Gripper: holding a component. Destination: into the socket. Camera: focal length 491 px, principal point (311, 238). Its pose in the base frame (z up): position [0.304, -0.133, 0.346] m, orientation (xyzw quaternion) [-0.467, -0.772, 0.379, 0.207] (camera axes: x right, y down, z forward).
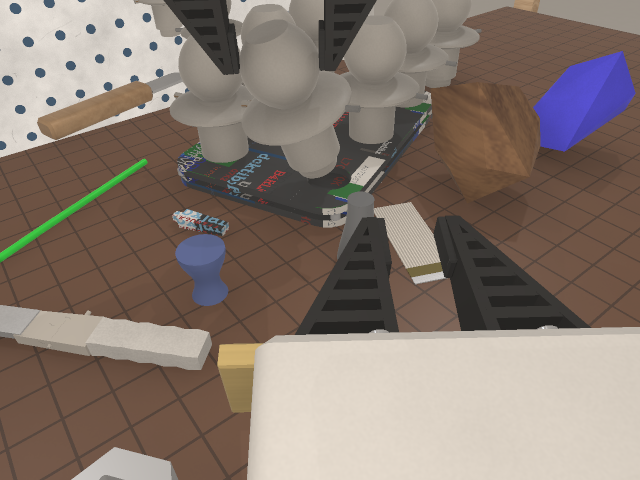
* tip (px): (317, 164)
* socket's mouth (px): (329, 177)
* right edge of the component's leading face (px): (336, 160)

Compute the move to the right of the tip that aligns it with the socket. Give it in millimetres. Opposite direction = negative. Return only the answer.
5.6

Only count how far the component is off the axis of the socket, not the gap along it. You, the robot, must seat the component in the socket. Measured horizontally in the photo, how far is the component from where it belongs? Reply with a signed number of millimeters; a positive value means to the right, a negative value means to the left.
-5.6 mm
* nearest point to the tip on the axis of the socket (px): (328, 159)

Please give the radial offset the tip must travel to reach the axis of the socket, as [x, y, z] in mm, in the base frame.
[-7.1, 2.5, 0.0]
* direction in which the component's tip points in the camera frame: [0.29, 0.63, 0.72]

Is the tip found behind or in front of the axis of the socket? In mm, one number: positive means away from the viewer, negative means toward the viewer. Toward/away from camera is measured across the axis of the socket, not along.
-5.0

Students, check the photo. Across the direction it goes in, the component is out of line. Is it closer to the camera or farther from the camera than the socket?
Closer
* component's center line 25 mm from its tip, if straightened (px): (316, 118)

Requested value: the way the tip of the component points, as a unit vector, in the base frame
[-0.27, 0.15, -0.95]
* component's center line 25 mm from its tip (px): (302, 125)

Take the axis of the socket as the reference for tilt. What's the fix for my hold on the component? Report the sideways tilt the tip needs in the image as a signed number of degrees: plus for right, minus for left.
-15°

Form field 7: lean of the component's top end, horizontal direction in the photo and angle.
Left, 15°
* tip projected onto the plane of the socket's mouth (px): (318, 183)

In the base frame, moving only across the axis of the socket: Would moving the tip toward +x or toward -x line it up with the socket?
-x

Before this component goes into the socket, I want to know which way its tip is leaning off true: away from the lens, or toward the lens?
Away from the lens

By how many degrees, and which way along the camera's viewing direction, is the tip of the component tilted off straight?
10° away from the camera

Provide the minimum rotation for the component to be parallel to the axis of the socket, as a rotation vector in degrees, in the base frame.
[-9, -16, 0]
